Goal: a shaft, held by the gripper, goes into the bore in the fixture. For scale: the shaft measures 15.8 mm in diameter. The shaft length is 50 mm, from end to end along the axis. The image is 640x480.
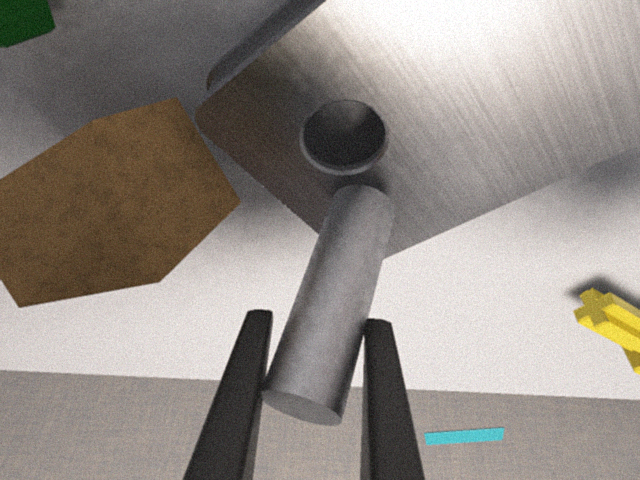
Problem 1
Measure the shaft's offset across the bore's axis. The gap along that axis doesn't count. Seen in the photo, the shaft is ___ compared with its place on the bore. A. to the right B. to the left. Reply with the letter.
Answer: A

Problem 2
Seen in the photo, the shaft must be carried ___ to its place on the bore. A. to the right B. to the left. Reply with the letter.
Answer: B

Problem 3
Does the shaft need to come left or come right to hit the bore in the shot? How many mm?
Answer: Left, 3 mm

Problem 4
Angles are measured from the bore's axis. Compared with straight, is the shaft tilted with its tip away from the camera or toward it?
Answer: It's tilted with its tip toward the camera.

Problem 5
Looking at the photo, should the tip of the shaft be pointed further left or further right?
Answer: It should be pointed further left.

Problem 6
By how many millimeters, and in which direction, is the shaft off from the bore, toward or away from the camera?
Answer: 18 mm away from the camera

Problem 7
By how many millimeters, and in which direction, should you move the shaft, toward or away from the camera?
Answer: 18 mm toward the camera
